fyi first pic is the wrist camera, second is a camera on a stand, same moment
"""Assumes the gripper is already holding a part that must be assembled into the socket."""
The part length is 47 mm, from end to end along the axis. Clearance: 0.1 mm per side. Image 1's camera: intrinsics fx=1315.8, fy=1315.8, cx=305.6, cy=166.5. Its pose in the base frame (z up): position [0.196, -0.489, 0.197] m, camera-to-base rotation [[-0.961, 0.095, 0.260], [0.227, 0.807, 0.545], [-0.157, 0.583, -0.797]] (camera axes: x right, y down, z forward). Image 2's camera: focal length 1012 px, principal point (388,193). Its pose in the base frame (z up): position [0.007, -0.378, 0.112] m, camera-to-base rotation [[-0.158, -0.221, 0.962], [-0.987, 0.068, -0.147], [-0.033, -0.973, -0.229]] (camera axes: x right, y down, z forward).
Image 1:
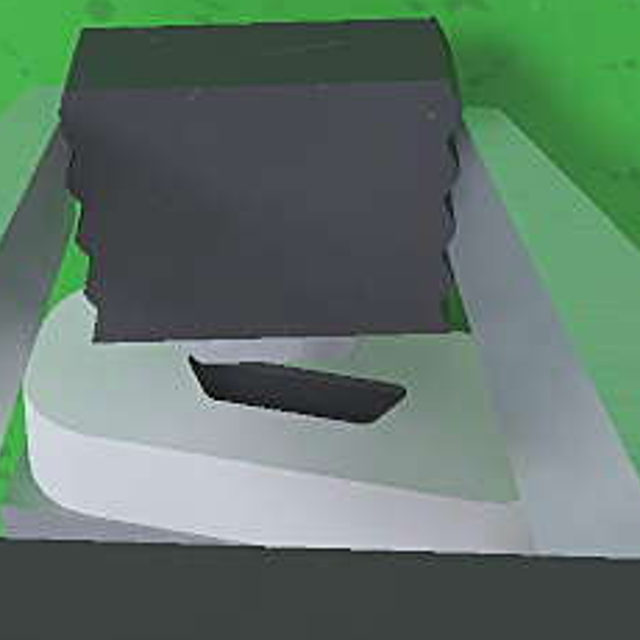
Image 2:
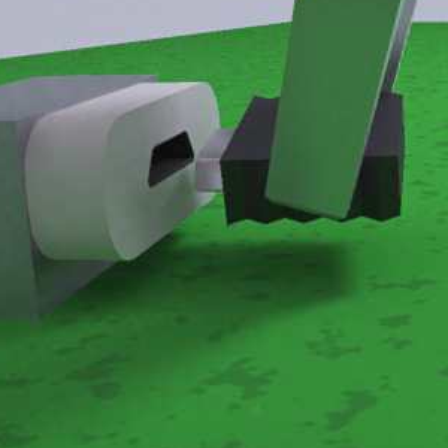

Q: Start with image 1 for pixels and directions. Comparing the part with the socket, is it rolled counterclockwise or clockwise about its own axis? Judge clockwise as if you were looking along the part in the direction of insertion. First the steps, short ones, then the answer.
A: Across its leading end, its midline runs from (177,347) to (373,342)
Matched to the socket, that would run from (180,336) to (372,353)
So it's rolled about 10° counterclockwise
Answer: counterclockwise
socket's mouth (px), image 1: (293,389)
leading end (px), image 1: (275,345)
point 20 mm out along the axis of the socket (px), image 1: (302,283)
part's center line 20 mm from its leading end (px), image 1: (268,232)
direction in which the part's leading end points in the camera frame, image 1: [0.03, 0.81, 0.59]
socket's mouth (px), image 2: (171,156)
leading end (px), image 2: (206,156)
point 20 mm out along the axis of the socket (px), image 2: (253,155)
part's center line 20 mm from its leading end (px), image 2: (289,153)
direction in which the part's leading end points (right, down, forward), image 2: [-1.00, 0.02, 0.05]
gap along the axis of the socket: 7.4 mm
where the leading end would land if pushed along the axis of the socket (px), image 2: (176,156)
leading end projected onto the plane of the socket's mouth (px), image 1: (272,382)
